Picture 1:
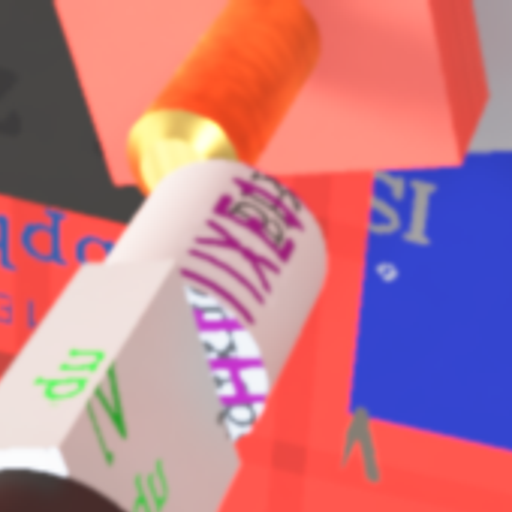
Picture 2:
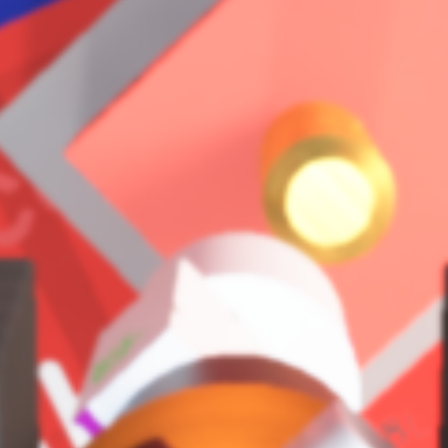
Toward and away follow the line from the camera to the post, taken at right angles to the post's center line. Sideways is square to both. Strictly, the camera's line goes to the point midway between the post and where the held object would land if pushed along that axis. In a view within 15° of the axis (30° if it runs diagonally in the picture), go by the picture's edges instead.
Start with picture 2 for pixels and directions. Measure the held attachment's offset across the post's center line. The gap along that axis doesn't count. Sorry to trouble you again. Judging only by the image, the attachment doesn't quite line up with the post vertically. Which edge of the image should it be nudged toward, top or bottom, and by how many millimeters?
Top, 6.4 mm
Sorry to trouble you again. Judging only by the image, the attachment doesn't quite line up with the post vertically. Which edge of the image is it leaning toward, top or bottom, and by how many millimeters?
Bottom, 6.4 mm
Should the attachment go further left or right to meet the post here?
right
